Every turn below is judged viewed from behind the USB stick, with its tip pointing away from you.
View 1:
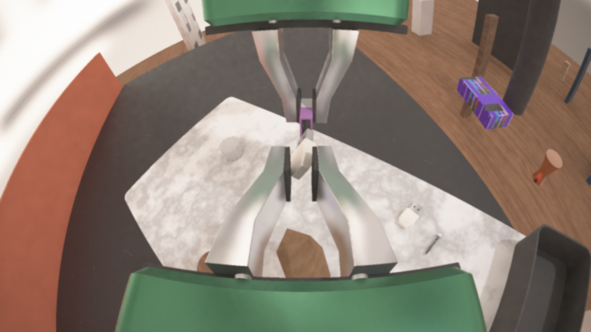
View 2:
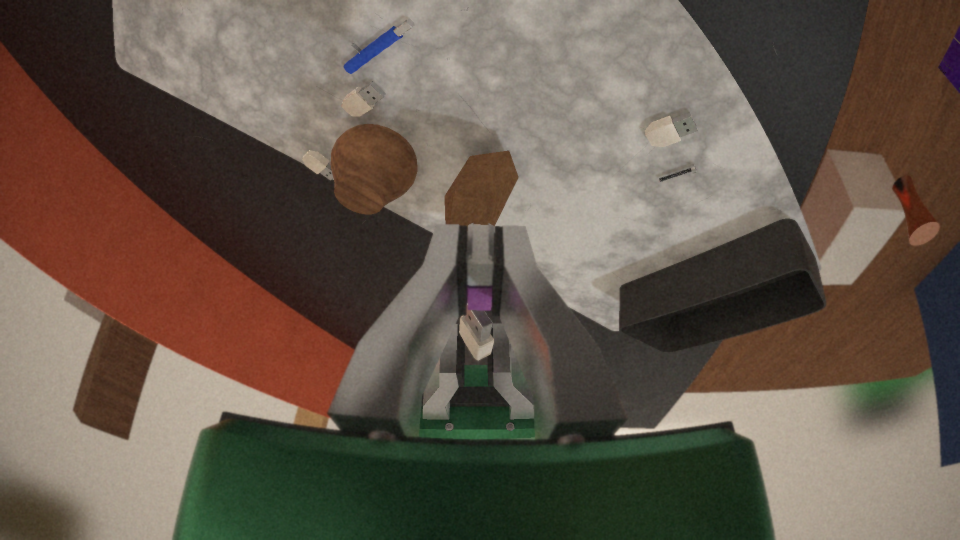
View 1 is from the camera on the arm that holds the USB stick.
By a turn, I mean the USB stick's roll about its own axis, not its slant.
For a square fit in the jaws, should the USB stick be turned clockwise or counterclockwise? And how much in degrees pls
31° counterclockwise
